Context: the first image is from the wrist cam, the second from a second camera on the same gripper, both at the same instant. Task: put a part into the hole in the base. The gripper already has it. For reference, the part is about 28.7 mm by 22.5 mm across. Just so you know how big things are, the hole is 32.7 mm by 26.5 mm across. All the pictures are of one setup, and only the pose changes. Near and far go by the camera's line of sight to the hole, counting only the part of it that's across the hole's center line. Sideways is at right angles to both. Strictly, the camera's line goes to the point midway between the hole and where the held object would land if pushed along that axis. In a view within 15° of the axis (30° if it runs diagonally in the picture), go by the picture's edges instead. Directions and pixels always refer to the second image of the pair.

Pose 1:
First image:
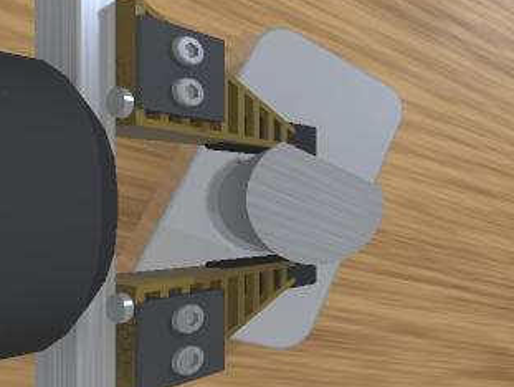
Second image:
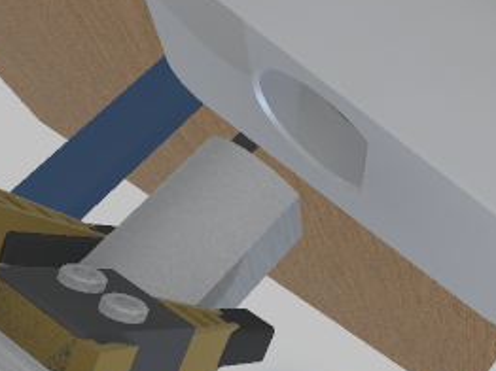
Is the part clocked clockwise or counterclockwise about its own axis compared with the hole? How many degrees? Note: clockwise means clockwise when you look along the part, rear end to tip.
0.0°
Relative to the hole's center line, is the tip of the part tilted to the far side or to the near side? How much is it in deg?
0.2° to the near side
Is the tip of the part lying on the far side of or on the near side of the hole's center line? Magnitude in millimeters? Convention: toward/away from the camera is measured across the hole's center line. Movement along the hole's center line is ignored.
0.8 mm to the near side
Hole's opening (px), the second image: (320, 137)
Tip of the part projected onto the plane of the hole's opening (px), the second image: (321, 135)

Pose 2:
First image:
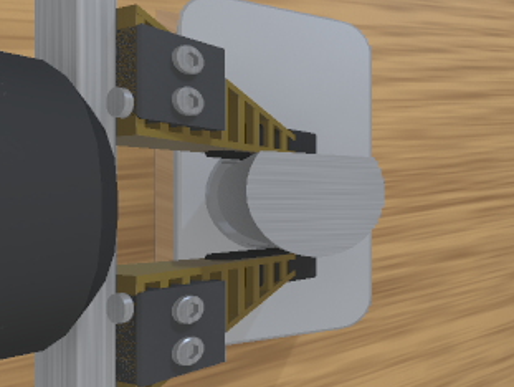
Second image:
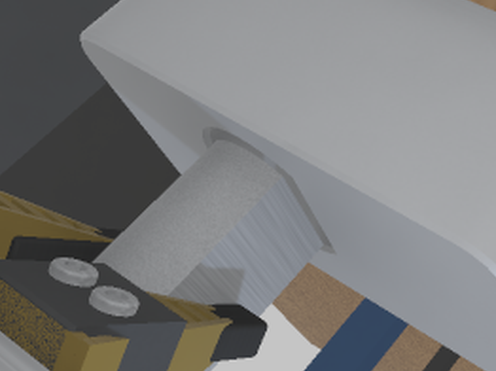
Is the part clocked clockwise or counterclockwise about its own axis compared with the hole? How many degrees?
0.0°
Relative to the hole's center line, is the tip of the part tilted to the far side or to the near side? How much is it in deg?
0.0°
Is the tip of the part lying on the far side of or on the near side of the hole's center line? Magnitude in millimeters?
0.0 mm
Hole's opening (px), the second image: (274, 194)
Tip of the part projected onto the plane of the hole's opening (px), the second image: (274, 194)

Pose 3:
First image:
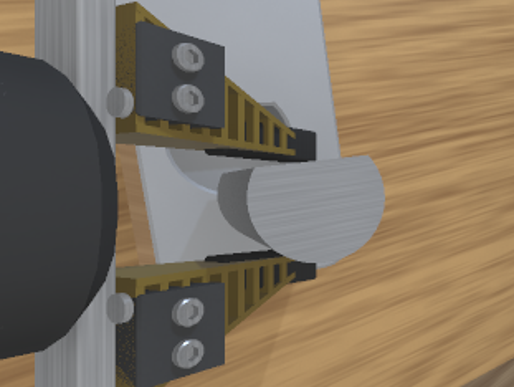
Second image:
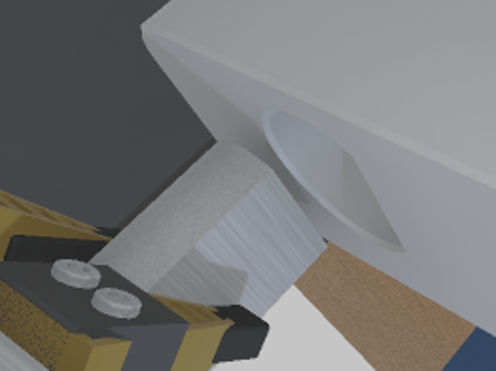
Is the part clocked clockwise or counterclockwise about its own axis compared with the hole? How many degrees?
1.6° counterclockwise
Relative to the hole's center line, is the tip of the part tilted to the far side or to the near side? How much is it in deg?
0.0°
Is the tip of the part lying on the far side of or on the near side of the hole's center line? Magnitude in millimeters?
18.0 mm to the far side
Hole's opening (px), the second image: (338, 186)
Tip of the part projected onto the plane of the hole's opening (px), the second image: (292, 178)
